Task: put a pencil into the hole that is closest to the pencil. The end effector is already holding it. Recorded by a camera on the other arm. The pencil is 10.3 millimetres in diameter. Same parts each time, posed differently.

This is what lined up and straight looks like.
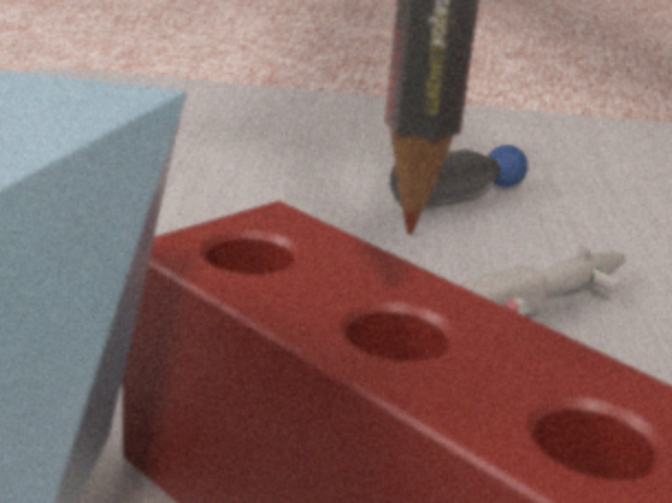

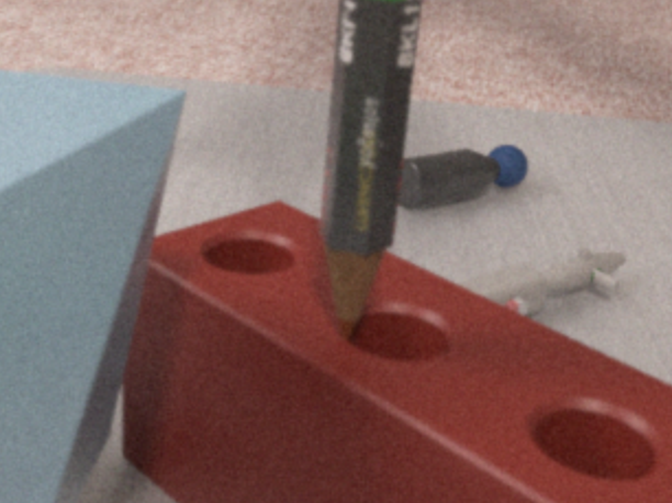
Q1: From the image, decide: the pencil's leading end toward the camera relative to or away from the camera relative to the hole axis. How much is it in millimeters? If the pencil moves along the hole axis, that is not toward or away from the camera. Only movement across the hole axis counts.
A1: Toward, 4.5 mm
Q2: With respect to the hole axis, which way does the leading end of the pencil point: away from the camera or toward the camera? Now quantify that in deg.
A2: Toward, 1°
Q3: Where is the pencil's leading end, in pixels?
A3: (345, 339)
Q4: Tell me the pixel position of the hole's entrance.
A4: (397, 330)
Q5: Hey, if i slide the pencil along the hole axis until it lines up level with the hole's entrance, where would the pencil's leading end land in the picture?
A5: (345, 340)

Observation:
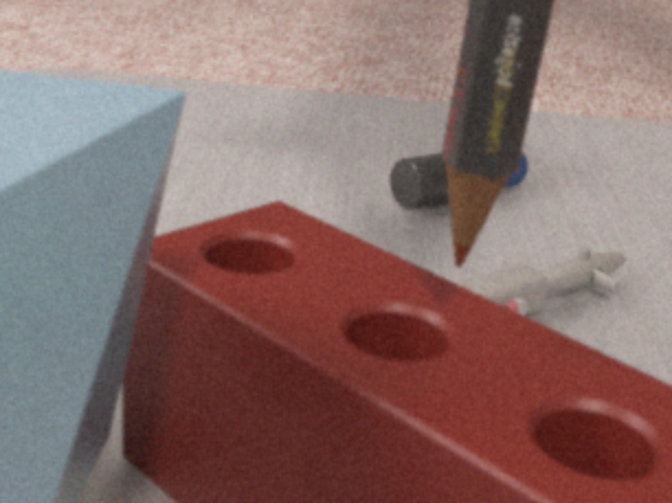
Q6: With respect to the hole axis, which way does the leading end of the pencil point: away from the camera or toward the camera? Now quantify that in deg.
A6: 0°
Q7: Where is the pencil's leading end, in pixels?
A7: (458, 265)
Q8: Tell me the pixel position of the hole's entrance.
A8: (397, 330)
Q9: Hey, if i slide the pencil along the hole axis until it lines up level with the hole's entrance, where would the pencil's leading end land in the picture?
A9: (448, 336)
